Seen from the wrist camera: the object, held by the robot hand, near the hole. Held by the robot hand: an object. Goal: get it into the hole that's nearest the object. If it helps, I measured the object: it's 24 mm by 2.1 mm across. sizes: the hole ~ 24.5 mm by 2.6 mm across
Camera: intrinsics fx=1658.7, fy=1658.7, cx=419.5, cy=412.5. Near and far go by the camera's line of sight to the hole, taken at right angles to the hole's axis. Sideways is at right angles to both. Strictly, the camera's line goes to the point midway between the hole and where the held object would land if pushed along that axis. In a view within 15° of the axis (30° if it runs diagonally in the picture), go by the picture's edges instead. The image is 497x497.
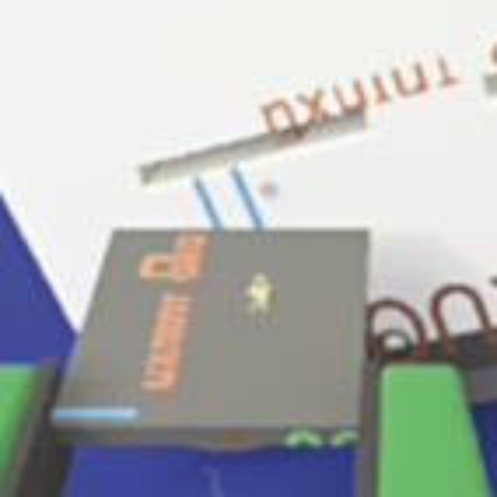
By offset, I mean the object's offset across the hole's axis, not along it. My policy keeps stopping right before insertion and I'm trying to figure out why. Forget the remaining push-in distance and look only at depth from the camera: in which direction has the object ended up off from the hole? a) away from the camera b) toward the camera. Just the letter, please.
a
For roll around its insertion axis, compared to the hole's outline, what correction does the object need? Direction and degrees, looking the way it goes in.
Counterclockwise 19°
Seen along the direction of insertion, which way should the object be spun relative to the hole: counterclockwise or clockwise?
It should be spun counterclockwise.
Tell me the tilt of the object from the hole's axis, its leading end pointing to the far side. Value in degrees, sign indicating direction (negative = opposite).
5
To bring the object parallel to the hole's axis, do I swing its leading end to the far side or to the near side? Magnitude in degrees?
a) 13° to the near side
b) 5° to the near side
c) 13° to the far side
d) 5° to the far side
b
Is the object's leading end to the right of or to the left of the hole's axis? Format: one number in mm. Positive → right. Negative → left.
2.5
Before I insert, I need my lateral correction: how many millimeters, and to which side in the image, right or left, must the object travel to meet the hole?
2.5 mm, left
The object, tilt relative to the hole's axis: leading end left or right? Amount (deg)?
Left, 6°
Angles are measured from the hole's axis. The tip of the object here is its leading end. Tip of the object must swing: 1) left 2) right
2
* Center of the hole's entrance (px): (251, 150)
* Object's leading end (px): (242, 235)
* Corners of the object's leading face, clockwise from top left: (112, 225), (370, 225), (370, 245), (114, 245)
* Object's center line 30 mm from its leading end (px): (208, 420)
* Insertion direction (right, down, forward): [0.14, -0.59, 0.79]
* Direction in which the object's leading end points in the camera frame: [0.00, -0.57, 0.82]
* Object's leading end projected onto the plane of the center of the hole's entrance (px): (265, 183)
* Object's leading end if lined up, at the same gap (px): (227, 201)
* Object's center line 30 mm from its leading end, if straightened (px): (157, 428)
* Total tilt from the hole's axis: 8°
